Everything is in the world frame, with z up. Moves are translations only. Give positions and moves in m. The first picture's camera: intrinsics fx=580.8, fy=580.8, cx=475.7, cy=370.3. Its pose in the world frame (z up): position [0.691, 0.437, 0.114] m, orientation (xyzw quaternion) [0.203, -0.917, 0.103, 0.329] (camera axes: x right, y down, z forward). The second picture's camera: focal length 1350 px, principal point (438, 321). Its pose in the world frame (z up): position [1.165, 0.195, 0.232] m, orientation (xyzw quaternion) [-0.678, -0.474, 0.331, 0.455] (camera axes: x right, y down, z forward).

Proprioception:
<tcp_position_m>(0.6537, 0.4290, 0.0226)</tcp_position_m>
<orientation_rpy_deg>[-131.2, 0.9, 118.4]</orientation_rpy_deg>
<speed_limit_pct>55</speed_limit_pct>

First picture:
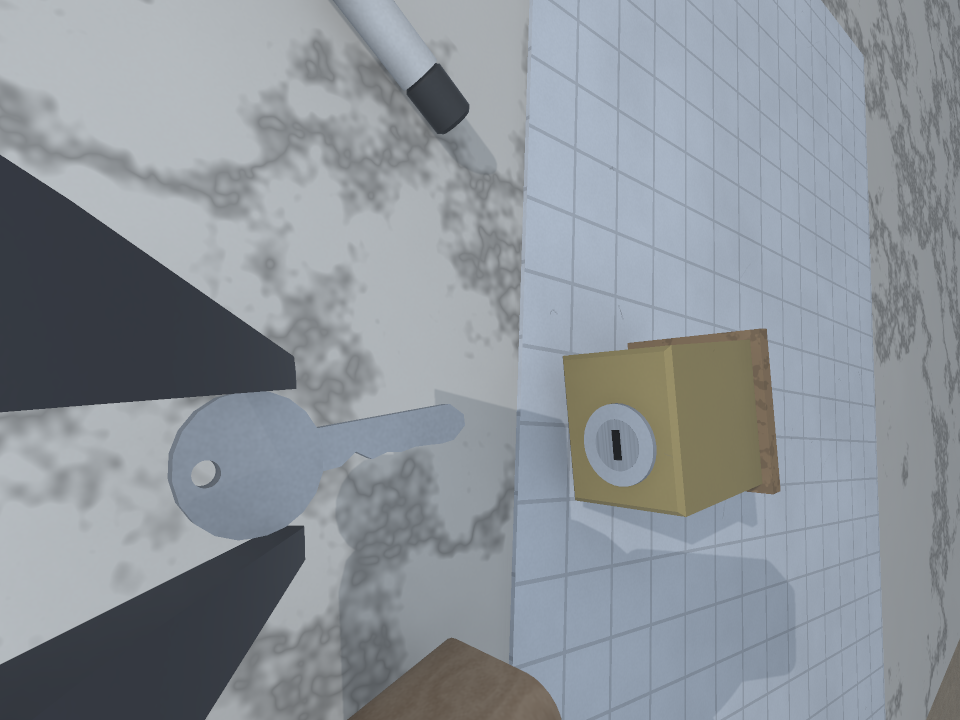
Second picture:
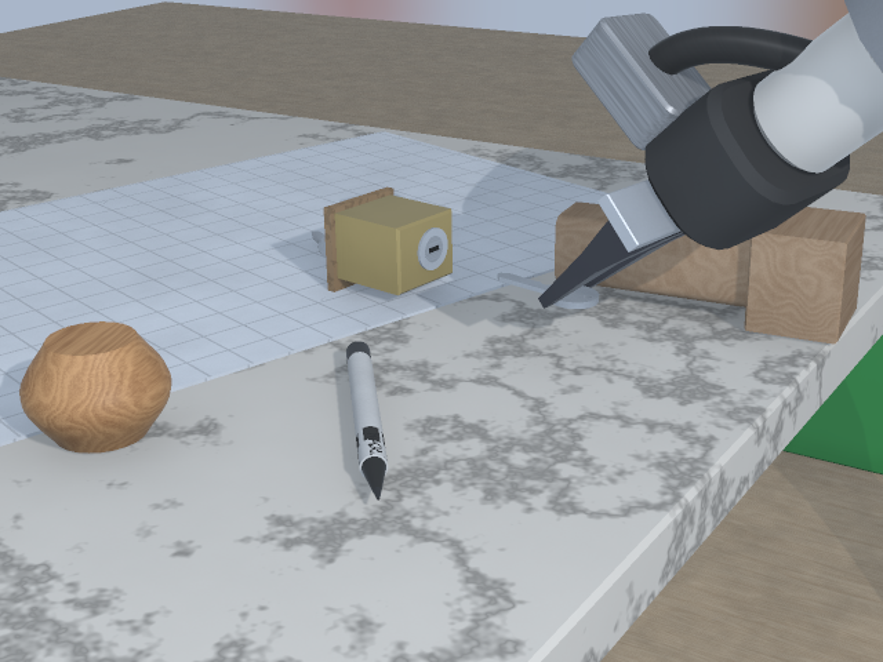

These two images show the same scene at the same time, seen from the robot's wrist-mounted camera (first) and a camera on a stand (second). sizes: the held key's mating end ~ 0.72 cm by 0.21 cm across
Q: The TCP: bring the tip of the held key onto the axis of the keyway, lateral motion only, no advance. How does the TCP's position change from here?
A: (-0.0063, 0.0109, -0.0009)
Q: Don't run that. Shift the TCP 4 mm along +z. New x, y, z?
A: (0.6537, 0.4290, 0.0266)
